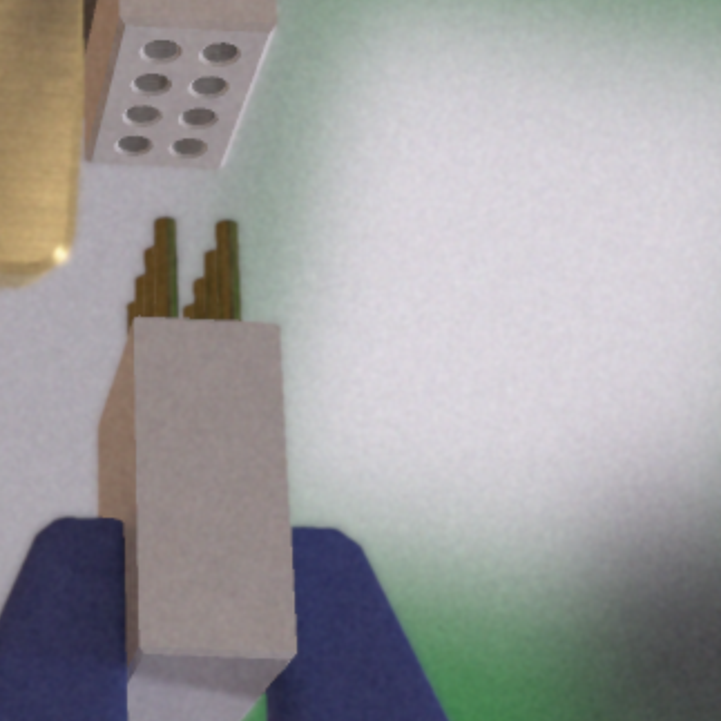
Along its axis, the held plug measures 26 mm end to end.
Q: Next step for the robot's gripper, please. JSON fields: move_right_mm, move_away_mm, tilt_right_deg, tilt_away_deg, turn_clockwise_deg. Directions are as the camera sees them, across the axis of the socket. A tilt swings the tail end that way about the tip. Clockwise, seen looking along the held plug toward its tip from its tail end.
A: {"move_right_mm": 0.0, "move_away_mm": 0.0, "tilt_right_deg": 0, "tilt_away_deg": 0, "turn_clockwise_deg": 0}

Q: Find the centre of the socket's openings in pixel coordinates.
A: [175, 102]

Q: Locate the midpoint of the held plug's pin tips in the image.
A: [179, 266]

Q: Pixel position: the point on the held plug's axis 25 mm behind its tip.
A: [191, 676]

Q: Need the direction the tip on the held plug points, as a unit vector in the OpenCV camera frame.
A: [0.03, -0.92, 0.38]

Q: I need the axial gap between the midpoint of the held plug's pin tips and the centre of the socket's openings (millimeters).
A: 11 mm

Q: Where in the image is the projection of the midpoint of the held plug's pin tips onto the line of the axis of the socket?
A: [179, 266]

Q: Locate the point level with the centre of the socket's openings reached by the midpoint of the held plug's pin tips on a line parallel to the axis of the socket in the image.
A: [175, 102]
